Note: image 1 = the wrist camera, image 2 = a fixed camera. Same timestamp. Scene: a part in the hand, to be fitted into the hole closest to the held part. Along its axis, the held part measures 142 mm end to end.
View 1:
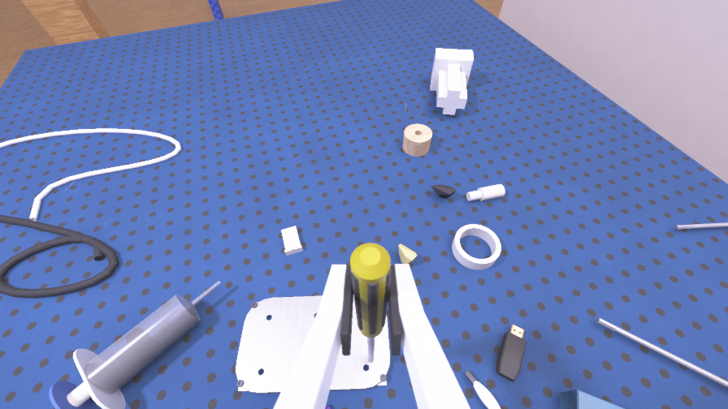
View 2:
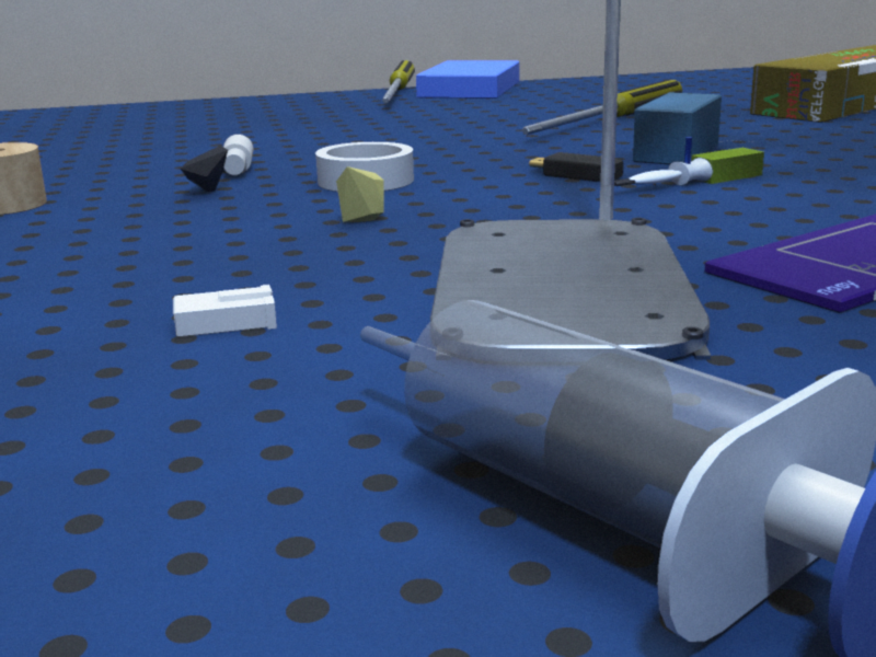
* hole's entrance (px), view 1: (366,367)
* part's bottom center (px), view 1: (371,359)
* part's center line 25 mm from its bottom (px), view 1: (371,351)
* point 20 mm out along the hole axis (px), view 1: (365,362)
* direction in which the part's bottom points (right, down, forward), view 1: [0.02, 0.60, 0.80]
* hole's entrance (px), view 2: (621,233)
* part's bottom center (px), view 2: (606,219)
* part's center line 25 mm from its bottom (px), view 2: (609,128)
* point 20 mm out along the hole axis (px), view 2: (623,160)
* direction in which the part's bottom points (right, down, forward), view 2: [0.03, 0.93, 0.36]
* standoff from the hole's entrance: 3 mm
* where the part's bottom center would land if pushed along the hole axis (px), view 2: (605,230)
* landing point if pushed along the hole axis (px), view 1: (371,360)
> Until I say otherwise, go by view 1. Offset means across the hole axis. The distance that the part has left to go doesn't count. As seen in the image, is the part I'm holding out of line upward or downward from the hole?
upward
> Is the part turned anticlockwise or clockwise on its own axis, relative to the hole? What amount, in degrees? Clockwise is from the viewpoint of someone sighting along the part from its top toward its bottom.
Unclear from this view: somewhere between 10° clockwise and 30° anticlockwise. A closer look or another angle would help.
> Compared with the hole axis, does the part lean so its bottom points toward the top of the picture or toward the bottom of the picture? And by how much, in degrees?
0°
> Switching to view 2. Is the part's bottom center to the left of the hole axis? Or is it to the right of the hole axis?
left
